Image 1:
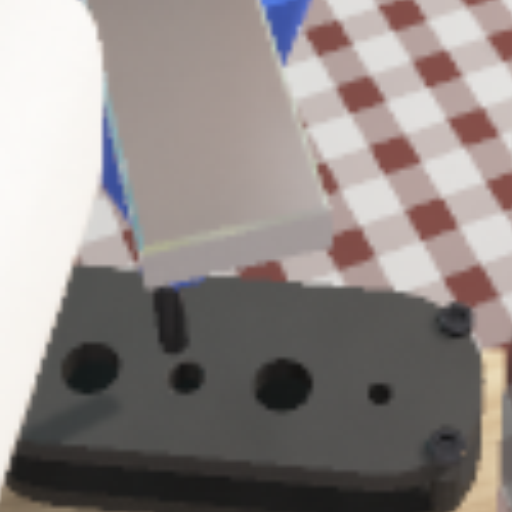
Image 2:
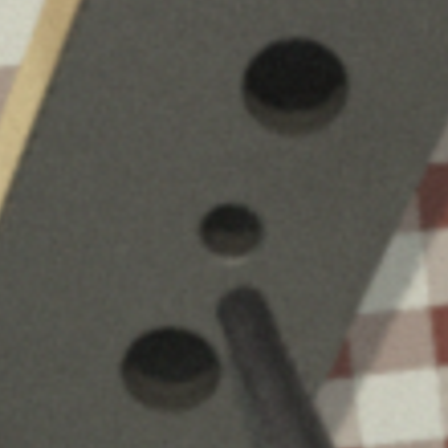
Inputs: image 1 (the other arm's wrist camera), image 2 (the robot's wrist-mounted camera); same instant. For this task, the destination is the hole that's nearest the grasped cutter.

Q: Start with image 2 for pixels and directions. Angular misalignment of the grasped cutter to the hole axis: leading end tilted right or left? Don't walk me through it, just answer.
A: left

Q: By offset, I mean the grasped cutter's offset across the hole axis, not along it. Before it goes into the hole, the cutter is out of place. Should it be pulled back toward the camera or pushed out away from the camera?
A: Pulled back

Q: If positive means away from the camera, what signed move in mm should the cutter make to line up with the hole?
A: -1.0 mm

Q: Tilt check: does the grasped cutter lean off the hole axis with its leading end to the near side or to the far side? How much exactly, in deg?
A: 1° to the near side
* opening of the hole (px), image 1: (185, 376)
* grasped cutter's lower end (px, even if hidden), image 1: (174, 342)
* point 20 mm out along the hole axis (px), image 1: (175, 307)
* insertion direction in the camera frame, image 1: [0.04, 0.72, 0.70]
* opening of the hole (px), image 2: (231, 233)
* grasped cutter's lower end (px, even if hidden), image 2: (240, 306)
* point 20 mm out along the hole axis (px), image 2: (229, 342)
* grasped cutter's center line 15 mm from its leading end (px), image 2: (281, 397)
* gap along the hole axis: 12.0 mm
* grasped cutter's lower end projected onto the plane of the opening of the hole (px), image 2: (240, 243)
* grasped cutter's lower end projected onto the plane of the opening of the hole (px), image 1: (180, 382)
